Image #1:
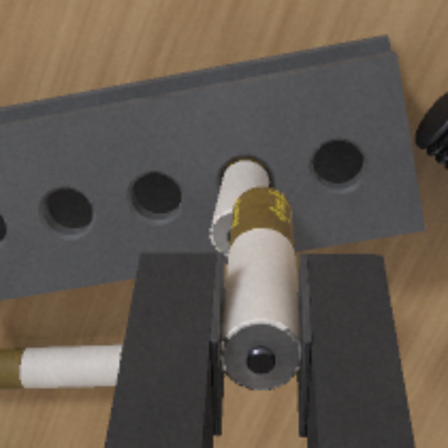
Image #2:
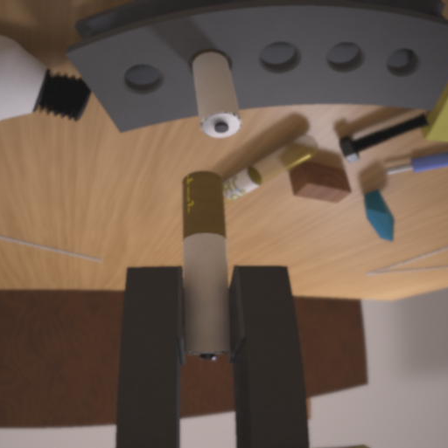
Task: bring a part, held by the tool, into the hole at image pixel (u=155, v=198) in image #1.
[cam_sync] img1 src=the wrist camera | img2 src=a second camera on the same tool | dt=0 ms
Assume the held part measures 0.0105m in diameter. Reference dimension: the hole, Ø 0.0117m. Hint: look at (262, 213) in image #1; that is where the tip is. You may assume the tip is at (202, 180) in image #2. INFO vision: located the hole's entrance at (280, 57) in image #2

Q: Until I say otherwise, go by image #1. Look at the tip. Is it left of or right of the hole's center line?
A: Right
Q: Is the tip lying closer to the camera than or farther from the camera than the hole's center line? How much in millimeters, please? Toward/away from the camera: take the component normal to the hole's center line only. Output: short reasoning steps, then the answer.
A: Image #1: tip at (262, 213), hole at (155, 198)
Image #2: tip at (202, 180), hole at (280, 57)
Let g be the gap along the axis, d the offset away from image #1's camera, and s the offset to the right in image #1
s ≈ 21.2 mm
In image #1 it looks -4.8 mm out along the axis: 0.43 g + 0.9 d - 0.12 s = -4.8
In image #2 it looks 23.0 mm out along the axis: 0.62 g - 0.56 d - 0.55 s = 23.0
Solving: g = 37.5 mm, d = -20.4 mm
So: 20.4 mm closer
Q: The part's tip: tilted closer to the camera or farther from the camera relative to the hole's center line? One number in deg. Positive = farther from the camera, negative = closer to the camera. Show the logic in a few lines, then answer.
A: Tip at (262, 213)
30 mm back along its center line: (261, 300)
If it were straight, that would be at (252, 300)
The difference has a component of 2.6 px closer to the camera
At about 6.25 px/mm, that's 2.6 / 6.25 = 0.4 mm
Its back end leans asin(0.4 / 30) = 1° that way, so its tip points farther from the camera
So: 1
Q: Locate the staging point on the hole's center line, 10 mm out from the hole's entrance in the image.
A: (147, 216)
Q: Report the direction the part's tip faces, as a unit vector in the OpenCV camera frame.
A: [0.00, -0.30, 0.95]
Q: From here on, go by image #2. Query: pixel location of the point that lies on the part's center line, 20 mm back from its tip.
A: (205, 251)
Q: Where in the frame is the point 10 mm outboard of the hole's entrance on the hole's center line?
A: (288, 77)
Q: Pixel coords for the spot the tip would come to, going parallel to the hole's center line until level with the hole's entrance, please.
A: (192, 87)
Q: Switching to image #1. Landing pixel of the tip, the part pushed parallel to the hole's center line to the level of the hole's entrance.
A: (270, 142)
